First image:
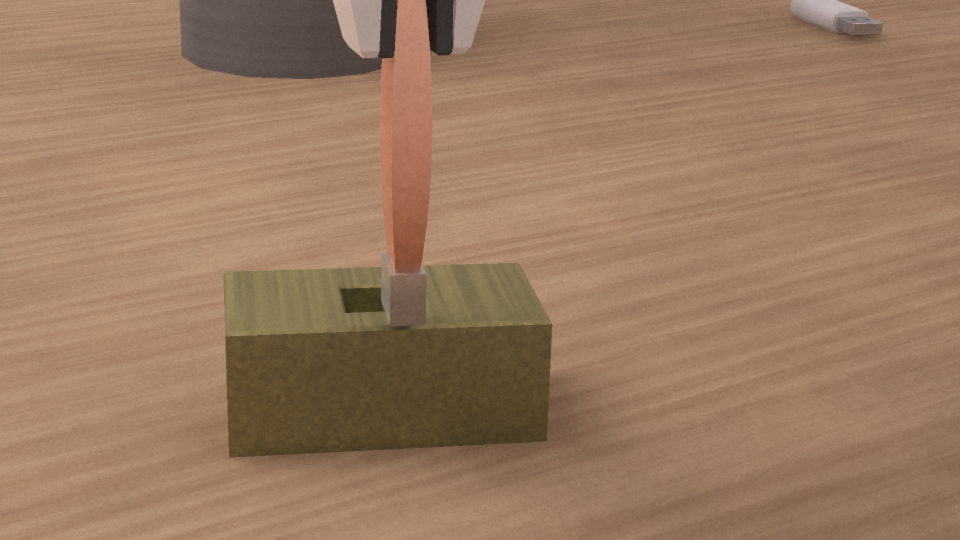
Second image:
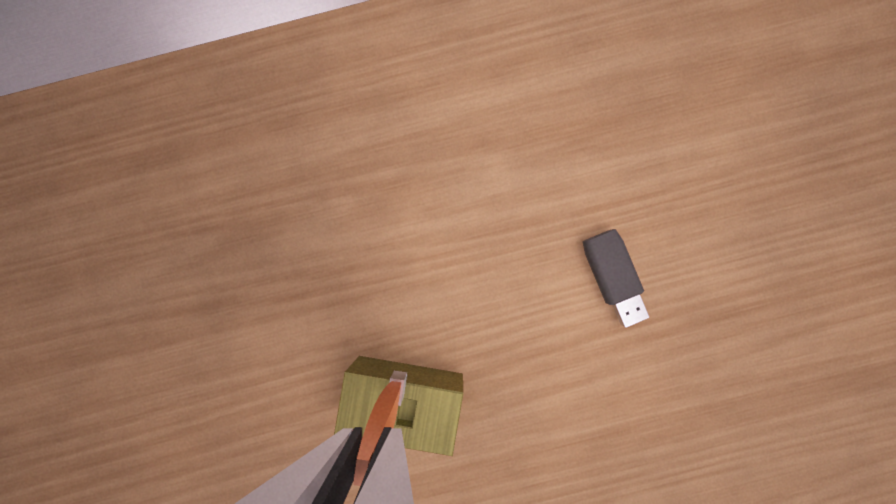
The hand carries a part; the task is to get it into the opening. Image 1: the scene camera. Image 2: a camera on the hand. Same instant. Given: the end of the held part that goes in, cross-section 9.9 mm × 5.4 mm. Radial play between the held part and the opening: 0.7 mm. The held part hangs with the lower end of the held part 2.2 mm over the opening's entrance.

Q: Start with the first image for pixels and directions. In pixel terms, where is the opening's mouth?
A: (364, 298)
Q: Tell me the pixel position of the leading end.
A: (403, 314)
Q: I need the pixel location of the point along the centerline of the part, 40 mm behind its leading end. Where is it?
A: (406, 55)
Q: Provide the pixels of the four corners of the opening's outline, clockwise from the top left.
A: (340, 286), (381, 284), (389, 310), (346, 311)
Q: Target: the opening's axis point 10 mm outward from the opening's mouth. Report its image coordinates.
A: (364, 239)
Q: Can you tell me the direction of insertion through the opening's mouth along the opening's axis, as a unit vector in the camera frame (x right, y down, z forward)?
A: [-0.03, 0.94, 0.35]
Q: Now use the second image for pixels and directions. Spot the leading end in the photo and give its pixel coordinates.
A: (399, 383)
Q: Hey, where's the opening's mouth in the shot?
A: (406, 413)
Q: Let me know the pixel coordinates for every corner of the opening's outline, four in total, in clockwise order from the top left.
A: (400, 398), (416, 401), (411, 428), (395, 425)
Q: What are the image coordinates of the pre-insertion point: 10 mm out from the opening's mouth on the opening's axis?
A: (401, 426)
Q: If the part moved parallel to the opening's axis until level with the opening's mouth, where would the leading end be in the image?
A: (400, 380)
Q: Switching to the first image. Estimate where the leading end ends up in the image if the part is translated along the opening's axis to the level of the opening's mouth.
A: (402, 327)
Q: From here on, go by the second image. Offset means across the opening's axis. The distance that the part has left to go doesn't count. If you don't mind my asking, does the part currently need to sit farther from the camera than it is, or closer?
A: farther
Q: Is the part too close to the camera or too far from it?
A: Too close
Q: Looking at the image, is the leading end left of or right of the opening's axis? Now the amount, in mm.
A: Left, 6.8 mm
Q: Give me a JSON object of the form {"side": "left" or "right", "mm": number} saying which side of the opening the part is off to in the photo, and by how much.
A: {"side": "left", "mm": 6.8}
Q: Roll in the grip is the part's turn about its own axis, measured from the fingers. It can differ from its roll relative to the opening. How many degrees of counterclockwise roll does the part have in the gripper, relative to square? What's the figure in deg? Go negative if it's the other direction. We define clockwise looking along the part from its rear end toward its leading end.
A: -8
